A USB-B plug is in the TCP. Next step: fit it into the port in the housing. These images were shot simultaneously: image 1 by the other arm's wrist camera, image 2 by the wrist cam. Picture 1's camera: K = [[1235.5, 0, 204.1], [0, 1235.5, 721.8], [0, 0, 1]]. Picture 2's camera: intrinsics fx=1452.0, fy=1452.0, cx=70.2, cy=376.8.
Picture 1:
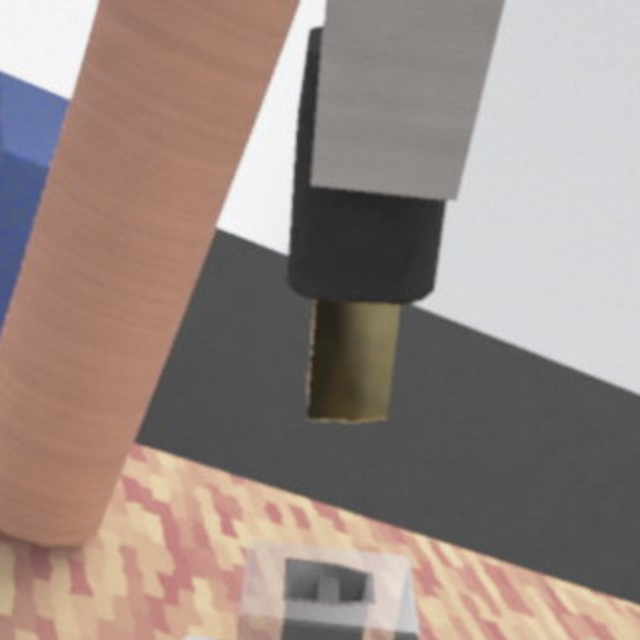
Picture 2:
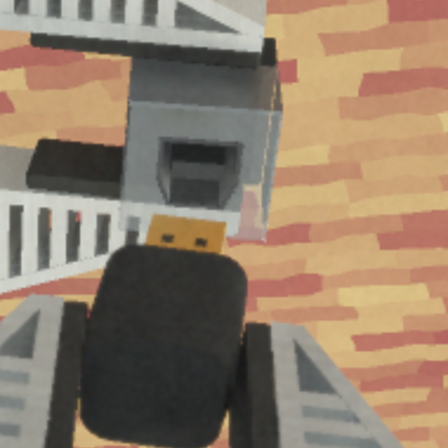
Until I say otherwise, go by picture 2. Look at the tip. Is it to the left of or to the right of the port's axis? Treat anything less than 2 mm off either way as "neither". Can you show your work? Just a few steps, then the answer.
Tip at (187, 246), port at (198, 174)
Gap along the axis ≈ 19.0 mm
Pushed straight in, it lands at (187, 165)
Its miss has a component of 10.3 px left
Scale that way ≈ 8.36 px/mm
Offset = 10.3 / 8.36 = 1.2 mm
So: neither

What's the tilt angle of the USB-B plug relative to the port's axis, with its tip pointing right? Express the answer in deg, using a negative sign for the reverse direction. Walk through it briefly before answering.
Tip at (187, 246)
30 mm back along its center line: (151, 394)
If it were straight, that would be at (185, 412)
The difference has a component of 33.7 px left
At about 10.86 px/mm, that's 33.7 / 10.86 = 3.1 mm
Its tail end leans asin(3.1 / 30) = 6° that way, so its tip points right
So: 6

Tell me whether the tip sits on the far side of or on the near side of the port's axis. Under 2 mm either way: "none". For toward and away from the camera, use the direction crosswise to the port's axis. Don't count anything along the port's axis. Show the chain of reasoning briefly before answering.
Picture 2: tip at (187, 246), port at (198, 174)
Picture 1: tip at (346, 404), port at (329, 583)
Let g be the gap along the axis, d the offset away from picture 2's camera, and s the offset to the right in picture 2
s ≈ -1.2 mm
In picture 2 it looks 7.8 mm out along the axis: 0.47 g + 0.88 d + 0.01 s = 7.8
In picture 1 it looks 16.6 mm out along the axis: 0.9 g + 0.07 d + 0.43 s = 16.6
Solving: g = 19.1 mm, d = -1.3 mm
So: none

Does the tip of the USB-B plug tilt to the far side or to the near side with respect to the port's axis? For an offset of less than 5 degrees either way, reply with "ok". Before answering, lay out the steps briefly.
If it were straight, the USB-B plug would be seen about 31° from end-on
It's seen about 28° from end-on
Its tail end leans 31 - 28 = 3° to the near side, so its tip points to the far side
So: ok

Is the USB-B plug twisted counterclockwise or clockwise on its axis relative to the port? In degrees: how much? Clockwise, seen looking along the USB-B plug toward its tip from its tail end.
0 degrees

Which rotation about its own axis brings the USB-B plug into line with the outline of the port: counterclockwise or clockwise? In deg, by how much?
0 degrees
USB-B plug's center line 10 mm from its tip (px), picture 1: (356, 297)
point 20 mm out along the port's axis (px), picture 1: (358, 391)
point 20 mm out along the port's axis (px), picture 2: (198, 260)
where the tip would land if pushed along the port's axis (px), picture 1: (319, 587)

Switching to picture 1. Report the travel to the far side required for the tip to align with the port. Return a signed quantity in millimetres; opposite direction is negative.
1.4
